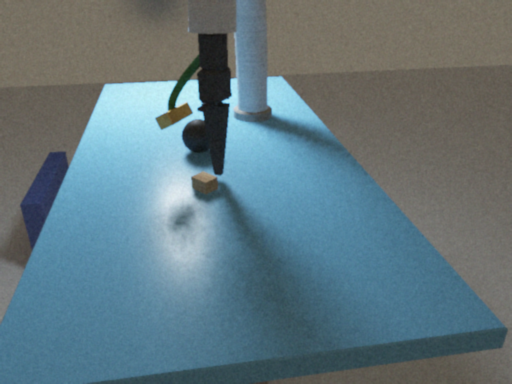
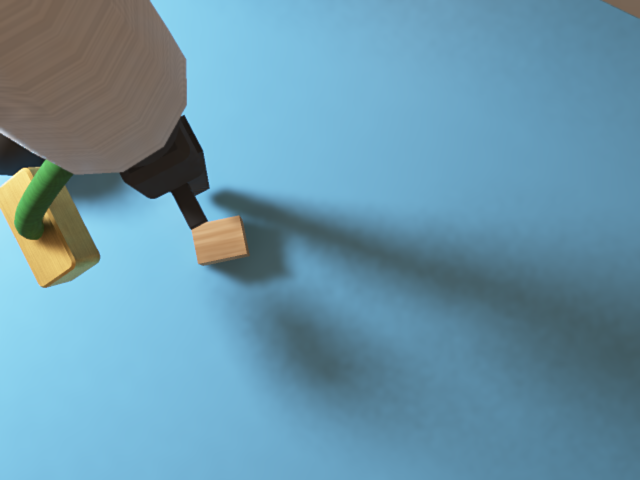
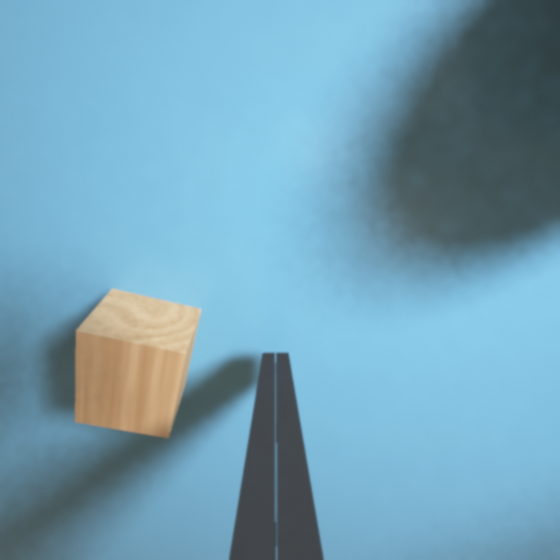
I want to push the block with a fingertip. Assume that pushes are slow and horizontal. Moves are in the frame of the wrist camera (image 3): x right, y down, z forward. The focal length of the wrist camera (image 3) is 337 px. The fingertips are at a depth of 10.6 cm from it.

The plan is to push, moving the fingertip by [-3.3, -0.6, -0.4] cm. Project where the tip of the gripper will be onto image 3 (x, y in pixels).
[165, 350]

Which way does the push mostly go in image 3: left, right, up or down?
left

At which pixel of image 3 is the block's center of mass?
[140, 363]

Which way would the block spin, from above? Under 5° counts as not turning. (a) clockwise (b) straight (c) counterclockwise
c
